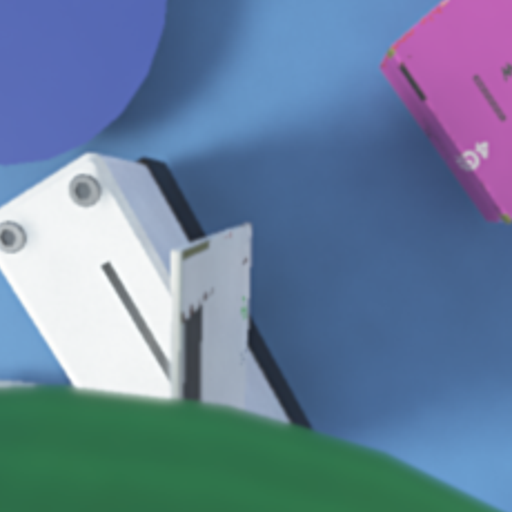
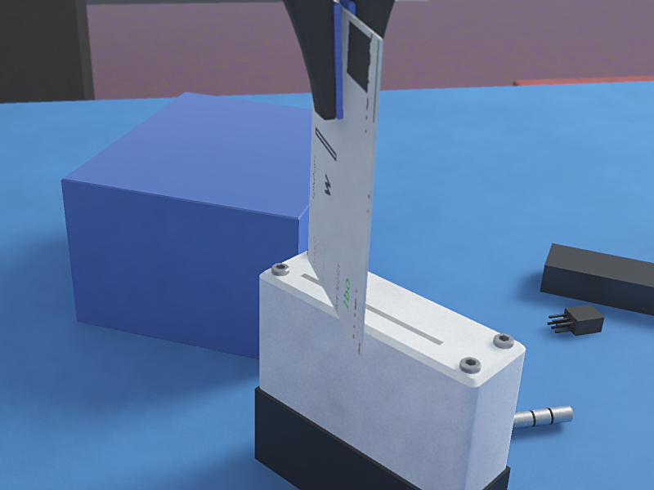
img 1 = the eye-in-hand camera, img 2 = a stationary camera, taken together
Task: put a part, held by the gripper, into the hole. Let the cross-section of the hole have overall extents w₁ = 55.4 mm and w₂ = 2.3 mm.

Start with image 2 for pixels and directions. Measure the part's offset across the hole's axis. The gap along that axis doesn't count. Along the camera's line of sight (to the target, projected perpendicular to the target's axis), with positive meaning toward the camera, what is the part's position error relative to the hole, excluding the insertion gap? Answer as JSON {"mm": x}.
{"mm": 9.0}
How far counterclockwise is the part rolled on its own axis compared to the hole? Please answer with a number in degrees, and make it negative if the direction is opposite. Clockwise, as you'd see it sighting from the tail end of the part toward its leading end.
-32
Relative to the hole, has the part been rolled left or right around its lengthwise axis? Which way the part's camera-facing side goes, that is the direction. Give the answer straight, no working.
left
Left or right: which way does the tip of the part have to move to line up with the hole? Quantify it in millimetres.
right, 10.6 mm
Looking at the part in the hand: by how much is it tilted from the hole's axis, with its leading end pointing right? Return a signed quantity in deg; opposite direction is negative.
0
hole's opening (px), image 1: (179, 389)
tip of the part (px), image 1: (243, 373)
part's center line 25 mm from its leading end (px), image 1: (232, 404)
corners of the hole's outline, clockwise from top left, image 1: (99, 266), (109, 260), (253, 502), (243, 507)
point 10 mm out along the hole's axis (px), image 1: (171, 401)
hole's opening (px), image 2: (368, 307)
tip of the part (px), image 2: (332, 303)
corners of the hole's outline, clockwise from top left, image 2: (300, 275), (305, 273), (443, 342), (439, 345)
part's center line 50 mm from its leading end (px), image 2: (339, 144)
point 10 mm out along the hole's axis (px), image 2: (369, 278)
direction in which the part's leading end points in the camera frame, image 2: [-0.04, 0.88, 0.47]
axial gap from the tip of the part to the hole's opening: 6.1 mm
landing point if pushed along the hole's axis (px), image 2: (331, 321)
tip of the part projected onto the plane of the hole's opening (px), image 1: (246, 367)
